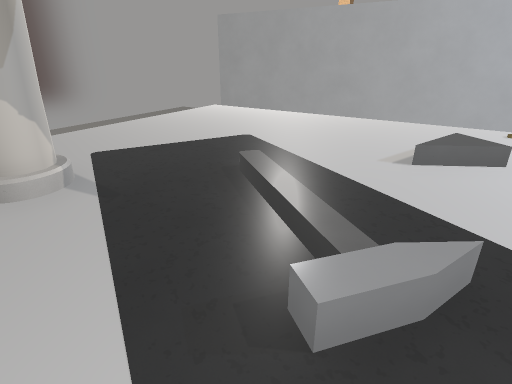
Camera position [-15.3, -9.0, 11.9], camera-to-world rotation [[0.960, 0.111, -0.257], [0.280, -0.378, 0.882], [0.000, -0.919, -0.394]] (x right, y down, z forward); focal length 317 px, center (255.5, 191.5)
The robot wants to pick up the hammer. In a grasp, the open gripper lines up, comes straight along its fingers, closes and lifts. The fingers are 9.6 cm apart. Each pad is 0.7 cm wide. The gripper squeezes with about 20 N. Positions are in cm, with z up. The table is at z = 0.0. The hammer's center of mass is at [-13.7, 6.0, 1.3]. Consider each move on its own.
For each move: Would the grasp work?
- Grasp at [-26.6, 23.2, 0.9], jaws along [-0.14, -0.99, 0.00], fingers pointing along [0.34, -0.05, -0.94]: No
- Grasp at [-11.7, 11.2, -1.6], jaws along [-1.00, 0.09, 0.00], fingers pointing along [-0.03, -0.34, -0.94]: No
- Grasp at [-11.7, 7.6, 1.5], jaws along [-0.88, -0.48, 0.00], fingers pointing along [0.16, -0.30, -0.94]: Yes
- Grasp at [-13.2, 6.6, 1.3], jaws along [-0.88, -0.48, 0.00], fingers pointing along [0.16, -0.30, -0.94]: Yes
